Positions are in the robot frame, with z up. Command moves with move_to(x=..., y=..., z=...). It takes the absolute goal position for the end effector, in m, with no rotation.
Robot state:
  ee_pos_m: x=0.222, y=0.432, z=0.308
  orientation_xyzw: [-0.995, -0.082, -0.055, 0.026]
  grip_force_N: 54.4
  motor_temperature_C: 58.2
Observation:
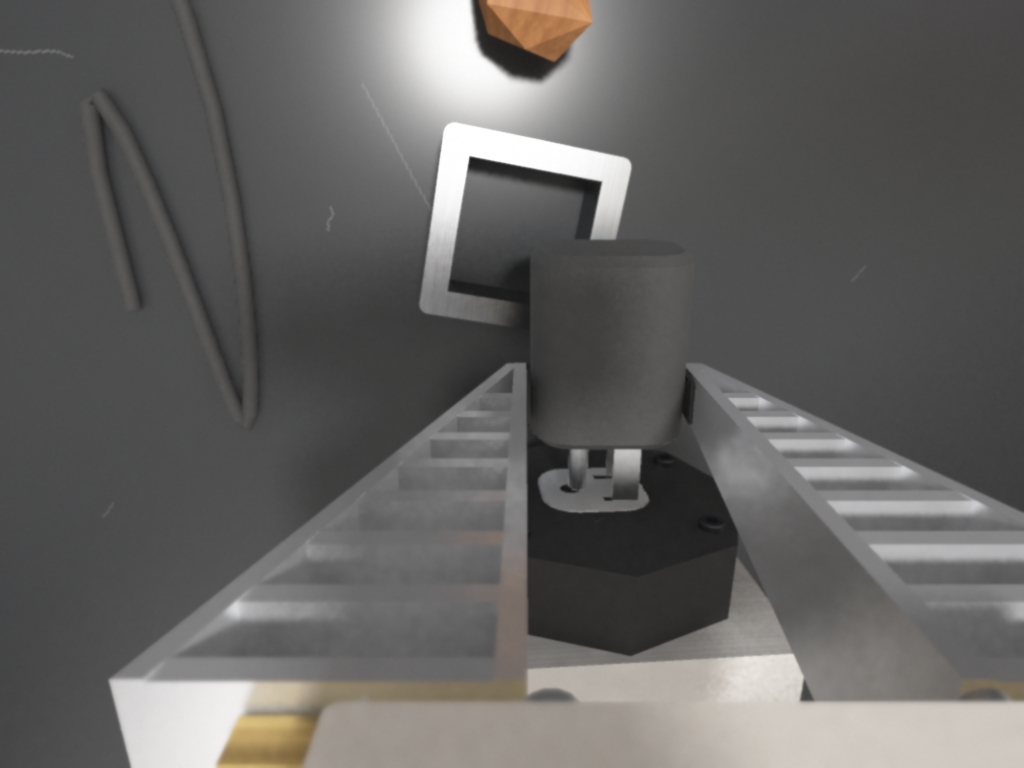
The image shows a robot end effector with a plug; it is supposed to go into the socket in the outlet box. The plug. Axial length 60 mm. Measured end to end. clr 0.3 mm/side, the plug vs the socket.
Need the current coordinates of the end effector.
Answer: x=0.222, y=0.432, z=0.308
